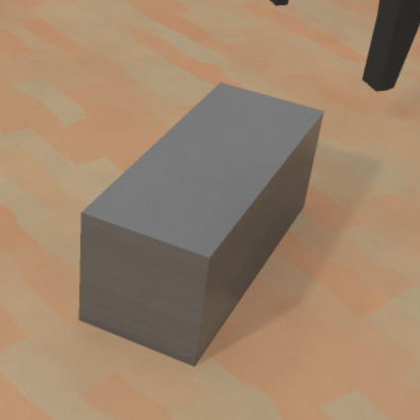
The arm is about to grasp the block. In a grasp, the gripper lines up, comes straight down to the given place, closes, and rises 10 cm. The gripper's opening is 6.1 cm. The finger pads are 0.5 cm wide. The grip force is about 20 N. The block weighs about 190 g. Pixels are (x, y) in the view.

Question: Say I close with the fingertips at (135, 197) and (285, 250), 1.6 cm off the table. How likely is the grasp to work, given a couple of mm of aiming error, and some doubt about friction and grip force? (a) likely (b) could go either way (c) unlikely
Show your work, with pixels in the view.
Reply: Way in: clear.
The fingers overlap it by 2.9 cm from their tips.
Width at the pads: 4.3 cm
Once gripped, the pads press on it head-on.
Weight: about 190 g
Center of mass: (209, 209), 0.1 cm horizontally from the middle of where it's gripped
The pads can hold that.
Answer: a
